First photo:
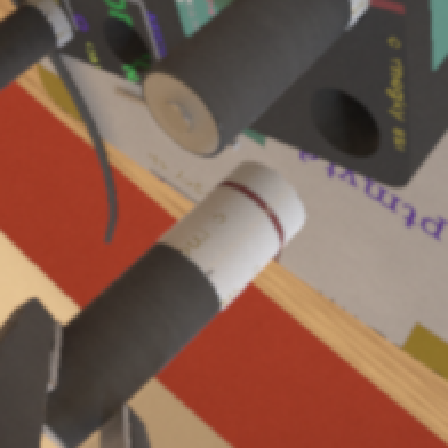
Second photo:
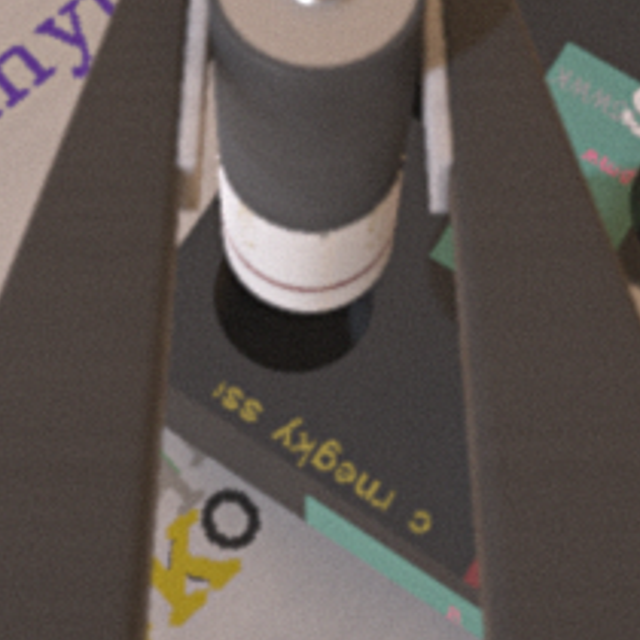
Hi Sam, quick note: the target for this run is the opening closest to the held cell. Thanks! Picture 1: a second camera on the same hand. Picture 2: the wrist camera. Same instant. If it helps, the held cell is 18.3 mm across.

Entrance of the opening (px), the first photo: x=344, y=123
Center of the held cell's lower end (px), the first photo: x=270, y=194
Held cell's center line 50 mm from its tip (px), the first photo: x=94, y=364
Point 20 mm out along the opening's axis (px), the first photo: x=293, y=179
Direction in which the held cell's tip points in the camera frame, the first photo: [0.72, -0.56, 0.41]
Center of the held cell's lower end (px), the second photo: x=308, y=229
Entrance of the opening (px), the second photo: x=294, y=293
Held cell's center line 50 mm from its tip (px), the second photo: x=315, y=46
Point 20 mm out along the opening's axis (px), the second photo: x=292, y=241
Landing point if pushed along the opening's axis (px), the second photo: x=309, y=302
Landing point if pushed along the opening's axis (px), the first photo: x=343, y=116
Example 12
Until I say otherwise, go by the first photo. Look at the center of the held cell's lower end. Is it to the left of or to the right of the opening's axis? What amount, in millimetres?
Left, 1.3 mm
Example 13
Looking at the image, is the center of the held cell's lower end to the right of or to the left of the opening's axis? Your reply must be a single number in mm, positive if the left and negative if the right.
1.3
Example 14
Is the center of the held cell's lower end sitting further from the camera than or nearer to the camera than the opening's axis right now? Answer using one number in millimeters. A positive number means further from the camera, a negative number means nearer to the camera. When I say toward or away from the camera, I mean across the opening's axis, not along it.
-1.8
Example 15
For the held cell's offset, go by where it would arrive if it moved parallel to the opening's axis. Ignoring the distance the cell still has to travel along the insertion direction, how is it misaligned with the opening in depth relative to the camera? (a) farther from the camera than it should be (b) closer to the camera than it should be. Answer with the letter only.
b
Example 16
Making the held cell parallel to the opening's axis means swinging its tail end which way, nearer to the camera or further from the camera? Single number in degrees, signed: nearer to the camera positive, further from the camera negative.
0
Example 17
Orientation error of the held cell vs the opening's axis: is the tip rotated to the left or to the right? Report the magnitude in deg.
Right, 1°
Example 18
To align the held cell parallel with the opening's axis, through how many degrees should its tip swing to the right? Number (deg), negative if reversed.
-1
